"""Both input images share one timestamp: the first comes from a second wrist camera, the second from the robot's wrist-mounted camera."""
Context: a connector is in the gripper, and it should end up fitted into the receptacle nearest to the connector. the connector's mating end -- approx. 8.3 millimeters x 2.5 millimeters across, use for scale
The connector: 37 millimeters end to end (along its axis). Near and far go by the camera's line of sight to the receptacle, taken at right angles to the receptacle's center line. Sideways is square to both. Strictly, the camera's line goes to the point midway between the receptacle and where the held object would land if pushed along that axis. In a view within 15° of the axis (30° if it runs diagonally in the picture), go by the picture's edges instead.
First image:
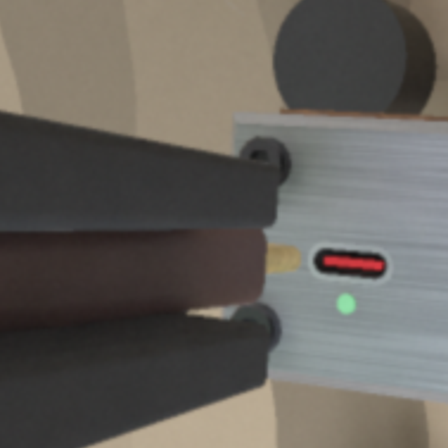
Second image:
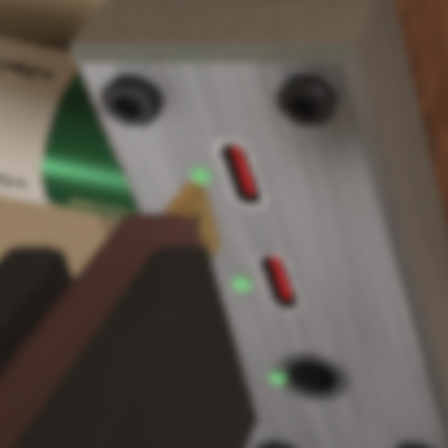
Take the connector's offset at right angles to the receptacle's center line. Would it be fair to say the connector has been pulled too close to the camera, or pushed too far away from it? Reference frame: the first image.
pushed
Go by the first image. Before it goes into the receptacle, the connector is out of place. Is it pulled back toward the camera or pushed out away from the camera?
Pushed out
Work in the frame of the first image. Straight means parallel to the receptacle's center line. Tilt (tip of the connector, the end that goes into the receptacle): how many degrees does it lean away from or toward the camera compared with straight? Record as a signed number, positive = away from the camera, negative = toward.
-7°
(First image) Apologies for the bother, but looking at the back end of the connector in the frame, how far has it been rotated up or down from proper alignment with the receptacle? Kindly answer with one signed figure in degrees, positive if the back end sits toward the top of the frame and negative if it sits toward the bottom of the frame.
+2°
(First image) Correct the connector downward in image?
Yes
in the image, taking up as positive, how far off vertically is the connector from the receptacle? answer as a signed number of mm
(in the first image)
+1.7 mm
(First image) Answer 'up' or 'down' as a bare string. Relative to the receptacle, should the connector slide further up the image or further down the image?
down
